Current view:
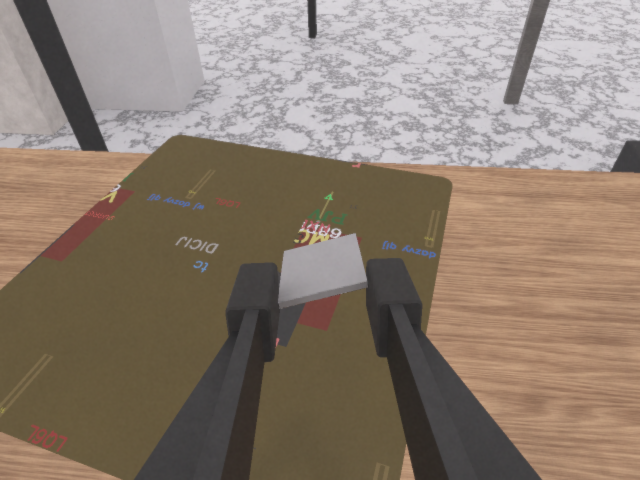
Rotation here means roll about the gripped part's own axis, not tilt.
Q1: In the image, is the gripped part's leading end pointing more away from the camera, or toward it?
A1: away
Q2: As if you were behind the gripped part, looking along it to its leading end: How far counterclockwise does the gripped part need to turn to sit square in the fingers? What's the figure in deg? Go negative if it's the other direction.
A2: -13
